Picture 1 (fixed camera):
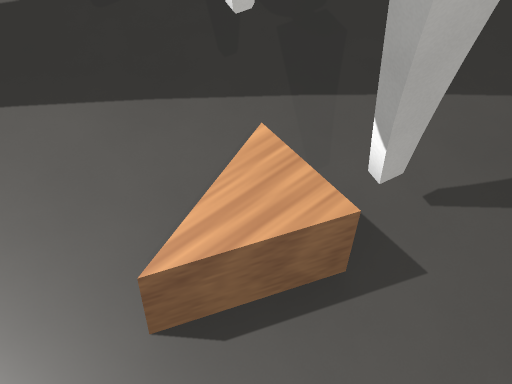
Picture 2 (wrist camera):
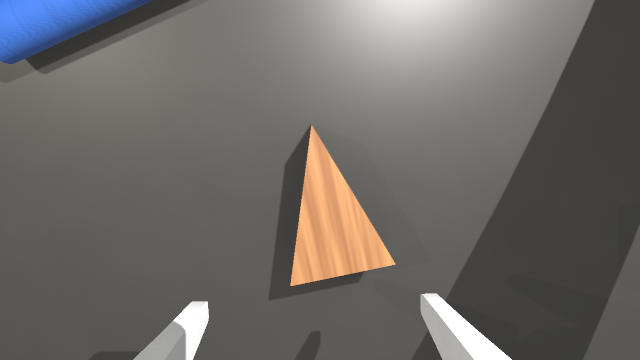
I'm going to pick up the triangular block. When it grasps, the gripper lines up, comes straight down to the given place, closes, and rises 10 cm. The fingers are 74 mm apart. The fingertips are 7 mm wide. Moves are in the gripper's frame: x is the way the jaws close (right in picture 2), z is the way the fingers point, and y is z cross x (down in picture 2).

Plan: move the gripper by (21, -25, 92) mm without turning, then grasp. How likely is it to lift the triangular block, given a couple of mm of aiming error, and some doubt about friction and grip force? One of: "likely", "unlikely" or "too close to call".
likely

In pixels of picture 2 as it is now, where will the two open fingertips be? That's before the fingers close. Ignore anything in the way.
(284, 187) and (412, 183)
